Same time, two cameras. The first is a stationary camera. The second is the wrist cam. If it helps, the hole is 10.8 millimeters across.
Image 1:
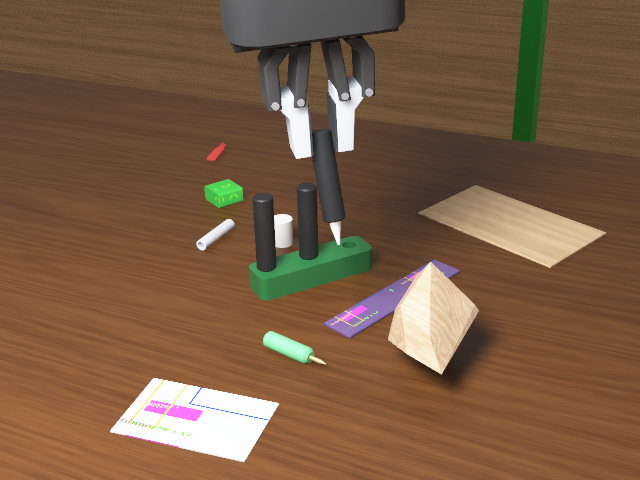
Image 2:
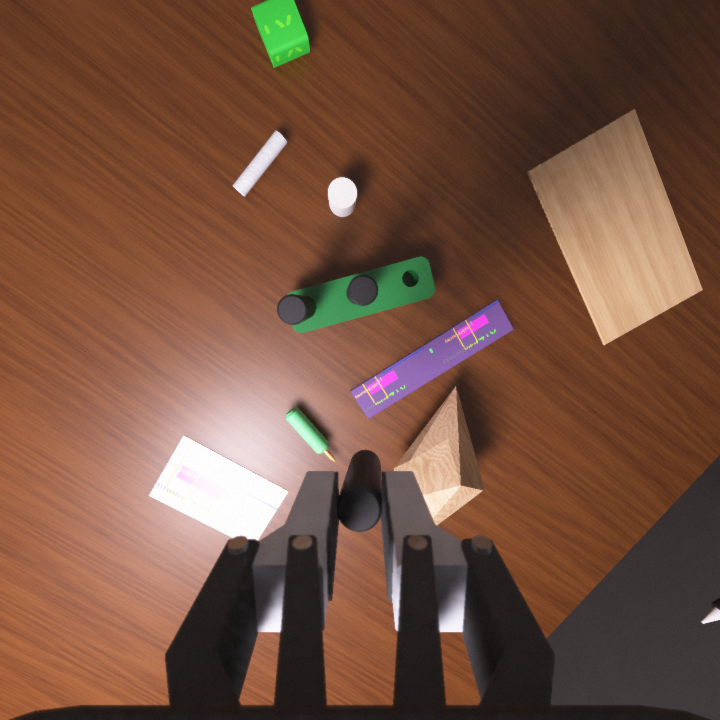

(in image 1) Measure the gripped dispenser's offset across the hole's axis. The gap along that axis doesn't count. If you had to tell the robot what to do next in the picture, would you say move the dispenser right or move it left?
I'd say move it right.

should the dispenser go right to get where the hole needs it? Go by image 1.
yes

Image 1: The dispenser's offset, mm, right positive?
-7 mm

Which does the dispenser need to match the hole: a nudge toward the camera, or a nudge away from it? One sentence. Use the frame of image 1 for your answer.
It needs a nudge away from the camera.

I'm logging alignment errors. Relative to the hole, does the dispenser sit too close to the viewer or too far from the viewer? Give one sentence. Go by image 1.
It sits too close to the viewer.

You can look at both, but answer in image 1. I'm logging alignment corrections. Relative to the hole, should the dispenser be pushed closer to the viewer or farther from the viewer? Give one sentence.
It should be pushed farther from the viewer.

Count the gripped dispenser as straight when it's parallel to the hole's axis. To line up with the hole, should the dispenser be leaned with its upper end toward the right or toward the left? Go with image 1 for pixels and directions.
Its upper end should be leaned toward the right.

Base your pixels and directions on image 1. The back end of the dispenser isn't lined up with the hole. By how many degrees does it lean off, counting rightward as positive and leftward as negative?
-9°

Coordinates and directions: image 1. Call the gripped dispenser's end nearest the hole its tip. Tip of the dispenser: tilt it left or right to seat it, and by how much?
Left by 9°

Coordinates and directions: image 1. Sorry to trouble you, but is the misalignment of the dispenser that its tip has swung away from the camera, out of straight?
No
